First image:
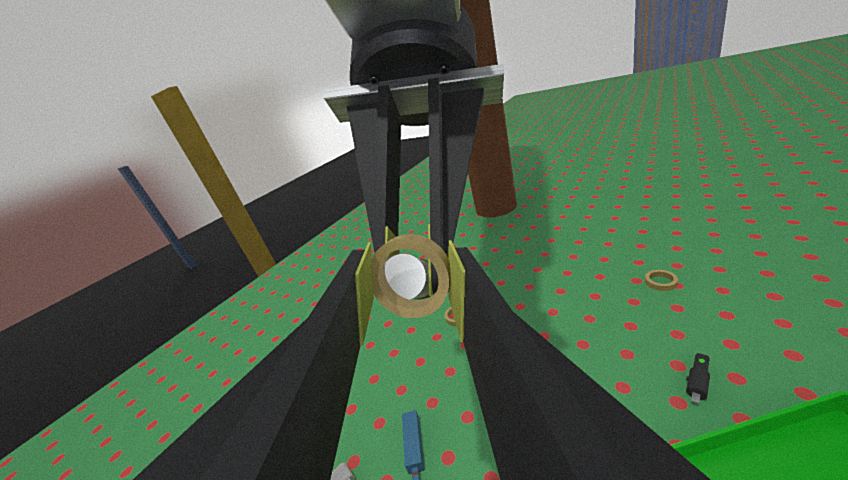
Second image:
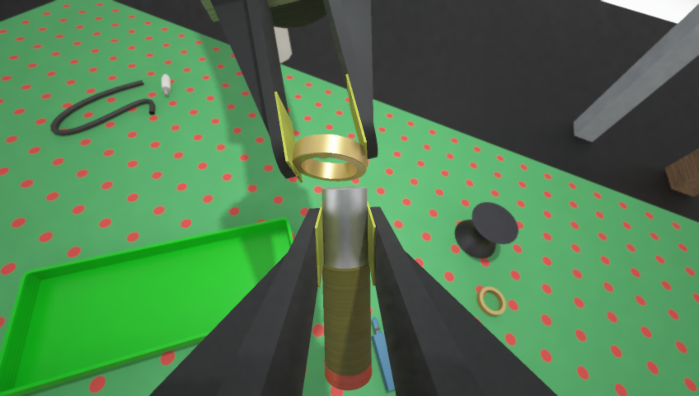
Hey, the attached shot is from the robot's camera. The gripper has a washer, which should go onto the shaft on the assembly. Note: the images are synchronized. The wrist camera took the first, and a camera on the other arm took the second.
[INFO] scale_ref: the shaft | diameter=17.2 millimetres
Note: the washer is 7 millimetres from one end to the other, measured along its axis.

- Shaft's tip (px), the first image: (402, 276)
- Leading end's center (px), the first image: (413, 272)
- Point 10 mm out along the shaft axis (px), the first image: (395, 276)
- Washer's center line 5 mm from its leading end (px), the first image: (408, 277)
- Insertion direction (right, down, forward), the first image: [0.18, 0.14, 0.97]
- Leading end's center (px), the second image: (329, 169)
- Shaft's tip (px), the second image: (344, 188)
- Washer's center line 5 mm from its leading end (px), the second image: (330, 156)
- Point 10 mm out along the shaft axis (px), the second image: (343, 161)
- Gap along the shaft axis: 7.2 mm
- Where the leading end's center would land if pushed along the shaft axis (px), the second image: (329, 188)
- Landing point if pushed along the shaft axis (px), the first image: (417, 273)

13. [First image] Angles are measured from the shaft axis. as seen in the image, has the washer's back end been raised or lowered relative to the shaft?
it's been lowered.

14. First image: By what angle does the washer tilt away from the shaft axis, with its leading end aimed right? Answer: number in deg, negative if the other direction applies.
5

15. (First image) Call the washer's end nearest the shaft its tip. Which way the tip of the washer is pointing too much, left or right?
It points too much to the right.

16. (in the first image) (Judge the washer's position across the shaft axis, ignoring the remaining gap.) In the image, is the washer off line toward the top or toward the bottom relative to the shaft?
Toward the top

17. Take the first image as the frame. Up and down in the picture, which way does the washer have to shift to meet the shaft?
Down

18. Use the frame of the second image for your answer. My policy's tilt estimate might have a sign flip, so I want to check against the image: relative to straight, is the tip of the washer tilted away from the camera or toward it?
The tip is tilted toward the camera.

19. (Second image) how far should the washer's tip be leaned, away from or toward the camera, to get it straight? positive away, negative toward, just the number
+21°
